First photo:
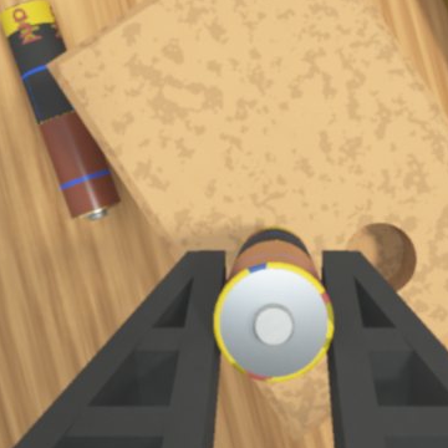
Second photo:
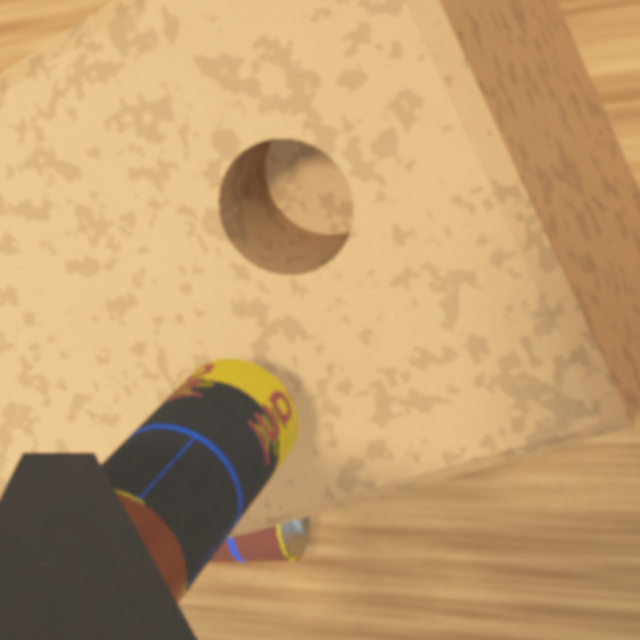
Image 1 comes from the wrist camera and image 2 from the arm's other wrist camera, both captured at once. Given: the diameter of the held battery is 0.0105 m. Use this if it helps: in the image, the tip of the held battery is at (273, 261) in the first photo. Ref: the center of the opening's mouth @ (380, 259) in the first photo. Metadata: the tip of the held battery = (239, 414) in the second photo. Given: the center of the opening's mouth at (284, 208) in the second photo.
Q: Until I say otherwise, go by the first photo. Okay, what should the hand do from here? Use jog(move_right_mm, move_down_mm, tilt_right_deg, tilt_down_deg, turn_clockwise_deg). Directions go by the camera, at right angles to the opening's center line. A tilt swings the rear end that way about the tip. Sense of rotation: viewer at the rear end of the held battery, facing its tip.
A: jog(16.4, 0.4, 0, 0, 0)
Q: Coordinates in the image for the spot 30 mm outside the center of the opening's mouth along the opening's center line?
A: (418, 290)
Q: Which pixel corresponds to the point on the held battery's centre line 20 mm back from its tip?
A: (273, 281)
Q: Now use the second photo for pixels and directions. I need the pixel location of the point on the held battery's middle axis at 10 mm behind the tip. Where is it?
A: (193, 467)
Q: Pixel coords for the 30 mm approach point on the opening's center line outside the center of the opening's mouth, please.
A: (124, 344)
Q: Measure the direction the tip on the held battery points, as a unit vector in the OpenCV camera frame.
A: [0.47, -0.42, 0.78]
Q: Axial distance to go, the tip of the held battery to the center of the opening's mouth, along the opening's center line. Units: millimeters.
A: 5.4 mm
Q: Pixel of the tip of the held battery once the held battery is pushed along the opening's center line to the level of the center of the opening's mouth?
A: (261, 388)
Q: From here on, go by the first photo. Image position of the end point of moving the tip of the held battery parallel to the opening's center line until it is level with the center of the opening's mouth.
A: (273, 257)
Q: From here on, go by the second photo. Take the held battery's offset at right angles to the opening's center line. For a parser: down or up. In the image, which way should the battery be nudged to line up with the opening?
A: up
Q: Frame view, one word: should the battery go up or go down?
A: up
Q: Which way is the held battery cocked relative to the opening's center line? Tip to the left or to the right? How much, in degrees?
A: 0°
